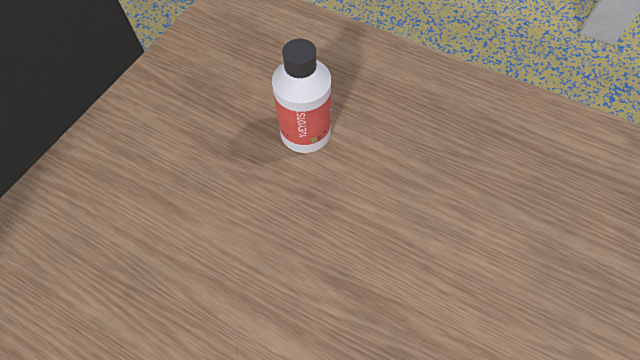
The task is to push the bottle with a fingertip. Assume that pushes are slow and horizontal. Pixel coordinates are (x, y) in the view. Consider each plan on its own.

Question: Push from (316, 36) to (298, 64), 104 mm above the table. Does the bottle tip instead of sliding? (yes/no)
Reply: yes

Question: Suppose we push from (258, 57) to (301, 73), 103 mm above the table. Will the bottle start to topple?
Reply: Yes
